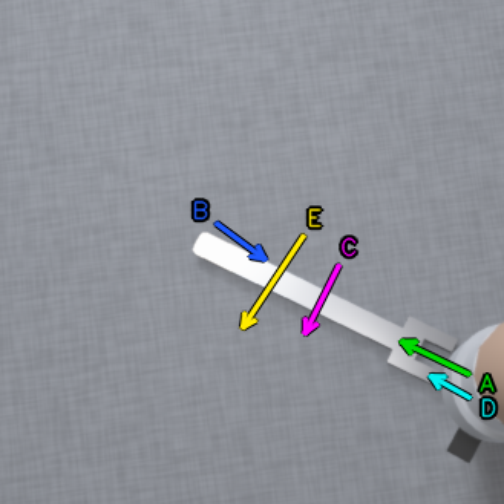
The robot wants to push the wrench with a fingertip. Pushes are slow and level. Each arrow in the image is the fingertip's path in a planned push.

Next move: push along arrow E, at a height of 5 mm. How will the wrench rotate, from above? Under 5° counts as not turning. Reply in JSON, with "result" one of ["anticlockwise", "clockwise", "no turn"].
{"result": "anticlockwise"}
